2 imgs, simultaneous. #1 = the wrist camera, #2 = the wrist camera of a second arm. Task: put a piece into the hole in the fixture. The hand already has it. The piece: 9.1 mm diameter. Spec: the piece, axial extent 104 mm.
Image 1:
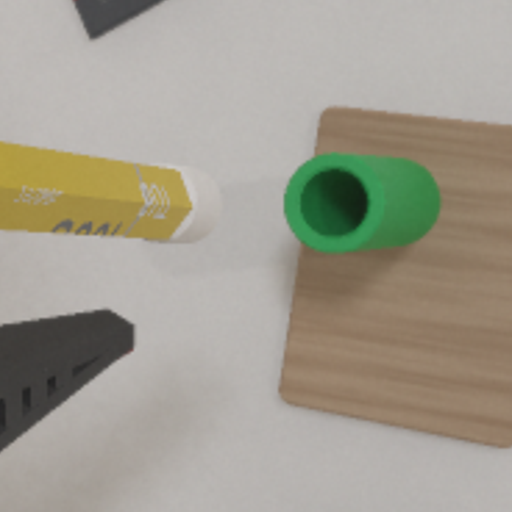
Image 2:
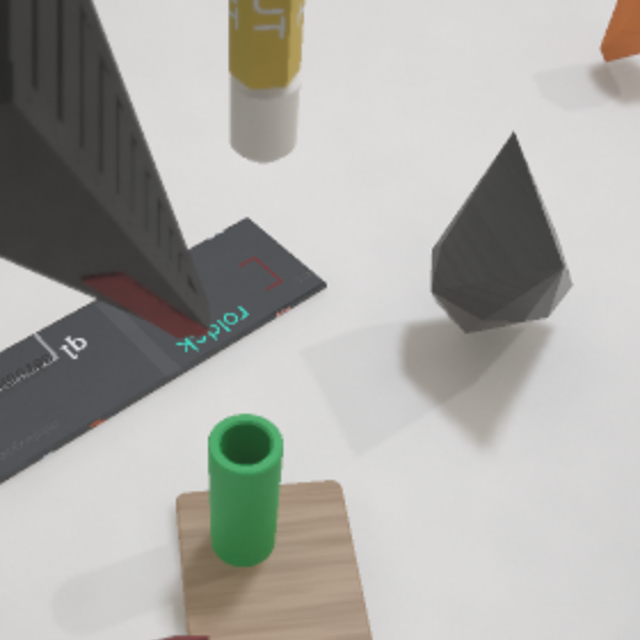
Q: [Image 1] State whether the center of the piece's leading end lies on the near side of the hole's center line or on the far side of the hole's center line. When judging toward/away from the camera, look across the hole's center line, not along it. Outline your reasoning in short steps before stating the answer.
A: Image 1: leading end at (187, 205), hole at (332, 203)
Image 2: leading end at (263, 147), hole at (245, 442)
Let g be the gap along the axis, d the offset away from image 1's camera, and s the offset downward in image 1
s ≈ 0.0 mm
In image 1 it looks 16.5 mm out along the axis: 0.27 g + 0.96 d = 16.5
In image 2 it looks 40.0 mm out along the axis: 0.6 g - 0.23 d - 0.77 s = 40.0
Solving: g = 66.1 mm, d = -1.4 mm
Answer: near side
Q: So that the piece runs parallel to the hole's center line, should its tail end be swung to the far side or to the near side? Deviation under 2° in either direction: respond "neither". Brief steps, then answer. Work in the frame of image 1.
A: If it were straight, the piece would be seen about 20° from end-on
It's seen about 20° from end-on
Its tail end leans 20 - 20 = 0°
Answer: neither
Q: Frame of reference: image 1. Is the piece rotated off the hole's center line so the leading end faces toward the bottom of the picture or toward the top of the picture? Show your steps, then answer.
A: Leading end at (187, 205)
30 mm back along its center line: (84, 194)
If it were straight, that would be at (83, 207)
The difference has a component of 13.2 px toward the top of the picture
At about 9.77 px/mm, that's 13.2 / 9.77 = 1.4 mm
Its tail end leans asin(1.4 / 30) = 3° that way, so its leading end points toward the bottom of the picture
Answer: down
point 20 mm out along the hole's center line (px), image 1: (293, 203)
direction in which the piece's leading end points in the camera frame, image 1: [0.51, 0.00, 0.86]
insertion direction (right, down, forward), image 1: [0.51, -0.05, 0.86]
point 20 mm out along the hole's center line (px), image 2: (247, 376)
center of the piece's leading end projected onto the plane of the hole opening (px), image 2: (252, 441)
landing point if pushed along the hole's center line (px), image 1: (341, 203)
